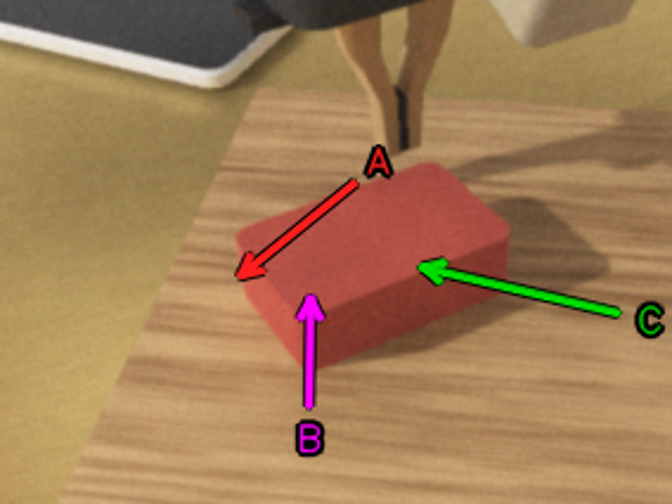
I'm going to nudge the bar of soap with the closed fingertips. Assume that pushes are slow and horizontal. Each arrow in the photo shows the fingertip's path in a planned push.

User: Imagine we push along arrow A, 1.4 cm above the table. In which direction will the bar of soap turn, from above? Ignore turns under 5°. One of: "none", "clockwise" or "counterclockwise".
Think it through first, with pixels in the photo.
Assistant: The push goes from (354, 183) to (241, 275).
In the photo, it goes mostly left.
The center of mass is at (374, 260). Projected to the push's height, it's at (373, 254).
The push's line passes above the center of mass.
Pushing left, above the center of mass, turns it counterclockwise.
Answer: counterclockwise
